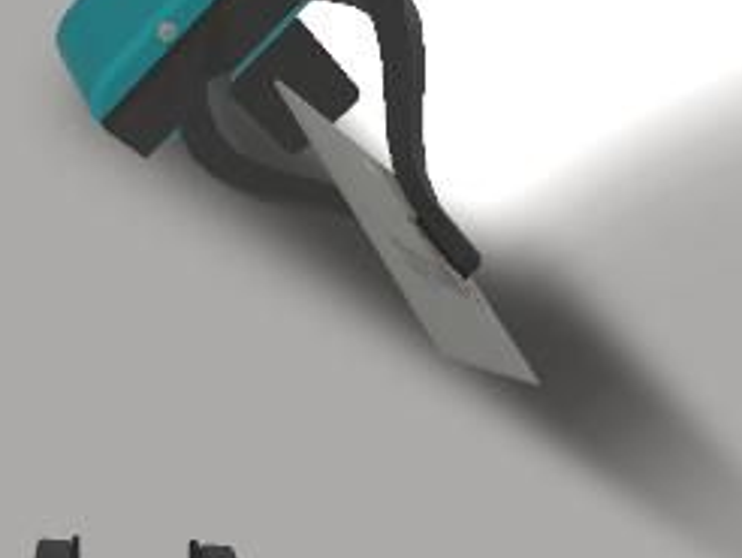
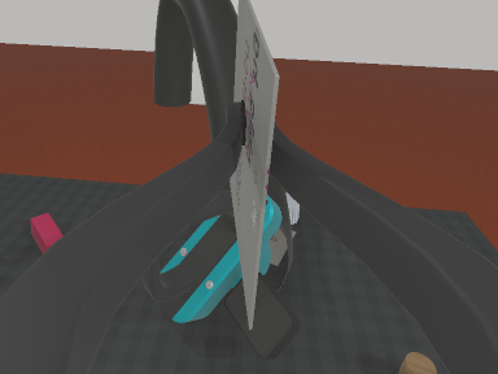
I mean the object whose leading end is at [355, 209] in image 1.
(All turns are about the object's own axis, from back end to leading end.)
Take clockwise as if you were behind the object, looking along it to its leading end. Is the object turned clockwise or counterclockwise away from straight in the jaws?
counterclockwise
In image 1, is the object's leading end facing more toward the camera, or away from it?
toward
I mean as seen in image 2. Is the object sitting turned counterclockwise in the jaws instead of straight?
yes
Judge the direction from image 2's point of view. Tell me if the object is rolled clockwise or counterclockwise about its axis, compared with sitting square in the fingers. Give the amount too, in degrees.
7 deg counterclockwise
